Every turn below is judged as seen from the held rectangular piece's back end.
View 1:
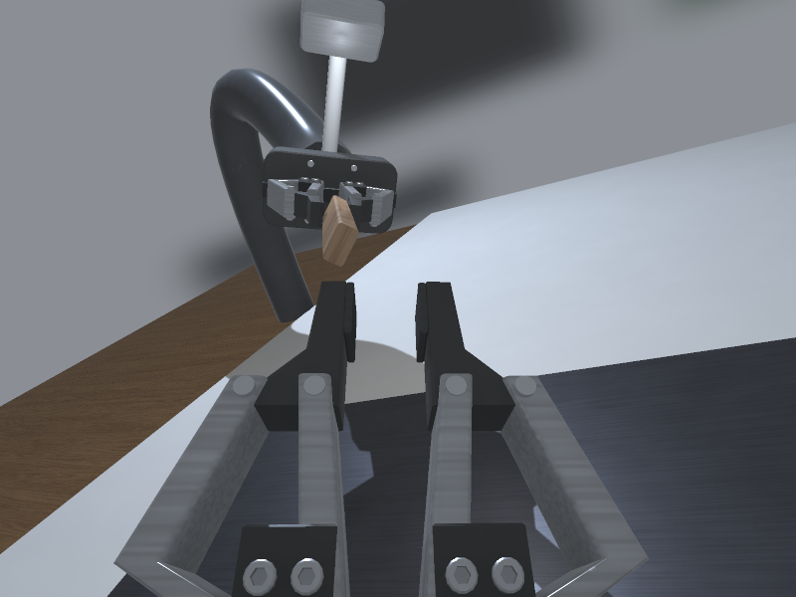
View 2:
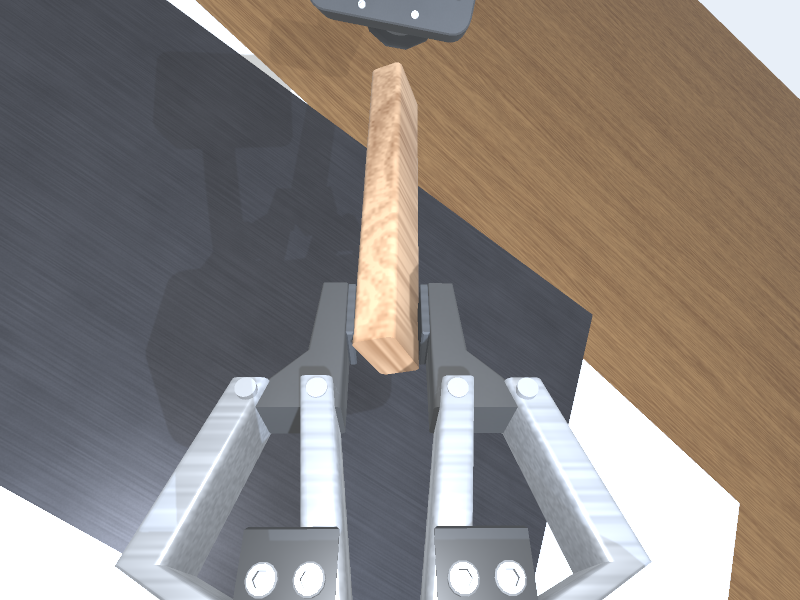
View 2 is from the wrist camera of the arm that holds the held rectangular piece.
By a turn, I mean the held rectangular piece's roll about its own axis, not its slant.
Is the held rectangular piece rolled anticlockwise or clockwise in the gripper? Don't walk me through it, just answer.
anticlockwise
